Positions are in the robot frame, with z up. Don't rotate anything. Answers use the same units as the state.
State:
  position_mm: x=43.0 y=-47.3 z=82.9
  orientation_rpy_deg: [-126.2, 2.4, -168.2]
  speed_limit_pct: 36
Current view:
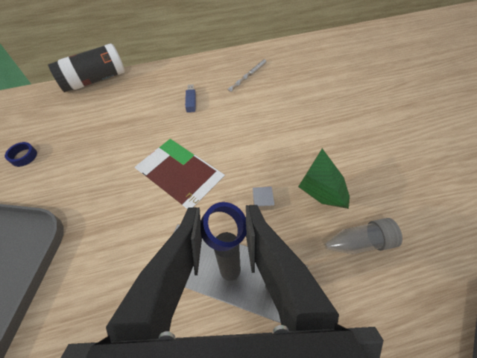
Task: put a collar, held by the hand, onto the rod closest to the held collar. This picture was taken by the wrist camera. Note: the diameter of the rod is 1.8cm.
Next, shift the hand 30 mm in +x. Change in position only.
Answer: x=30.0 y=0.0 z=0.0
